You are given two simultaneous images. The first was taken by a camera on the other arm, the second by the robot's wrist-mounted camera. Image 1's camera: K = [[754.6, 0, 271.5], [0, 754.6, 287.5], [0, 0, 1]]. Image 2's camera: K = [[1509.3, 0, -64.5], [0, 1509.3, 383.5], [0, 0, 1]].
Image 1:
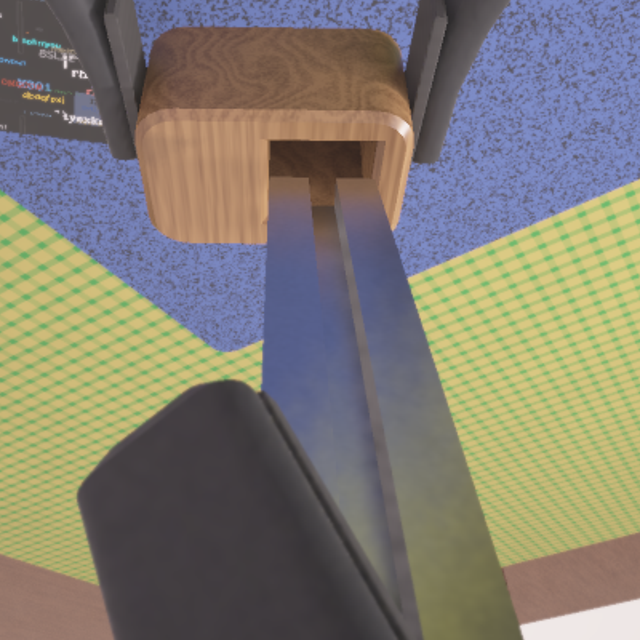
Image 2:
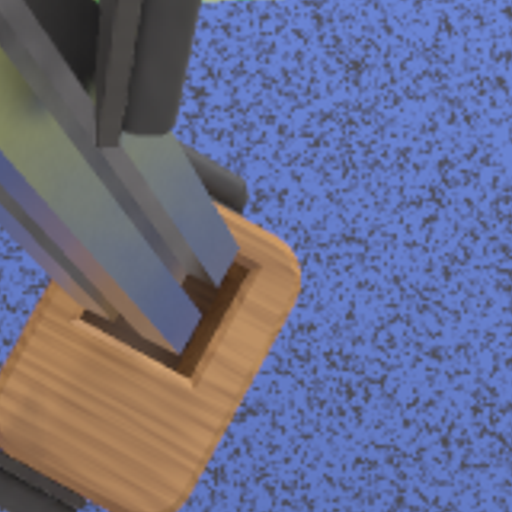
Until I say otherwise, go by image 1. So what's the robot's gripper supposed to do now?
Swing the held part's back end 24.4 deg away from the camera, pivoting on its tip. Move the held part 3 mm away from the camera. Then slide it straight in.
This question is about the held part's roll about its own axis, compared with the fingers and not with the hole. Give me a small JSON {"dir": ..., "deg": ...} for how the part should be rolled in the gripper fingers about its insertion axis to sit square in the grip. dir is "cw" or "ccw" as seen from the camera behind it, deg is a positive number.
{"dir": "ccw", "deg": 31.4}
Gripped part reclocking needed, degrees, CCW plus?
+31.4°
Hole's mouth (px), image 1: (319, 185)
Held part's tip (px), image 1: (319, 226)
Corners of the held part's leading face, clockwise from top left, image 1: (269, 176), (375, 178), (366, 273), (267, 271)
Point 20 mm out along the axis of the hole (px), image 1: (322, 284)
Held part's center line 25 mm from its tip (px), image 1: (329, 311)
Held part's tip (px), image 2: (157, 276)
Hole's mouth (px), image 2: (165, 293)
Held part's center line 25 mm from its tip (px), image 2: (103, 208)
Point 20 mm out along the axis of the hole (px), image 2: (190, 278)
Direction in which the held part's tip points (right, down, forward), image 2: [0.36, 0.23, 0.90]
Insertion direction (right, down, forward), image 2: [0.00, 0.03, 1.00]
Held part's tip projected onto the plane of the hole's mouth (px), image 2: (144, 285)
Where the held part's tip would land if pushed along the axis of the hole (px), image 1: (318, 171)
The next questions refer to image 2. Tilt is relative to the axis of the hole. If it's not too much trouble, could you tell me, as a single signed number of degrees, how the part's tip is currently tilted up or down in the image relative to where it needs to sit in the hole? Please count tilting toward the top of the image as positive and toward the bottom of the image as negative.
-11.8°
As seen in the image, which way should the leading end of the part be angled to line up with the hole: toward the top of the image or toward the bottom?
top
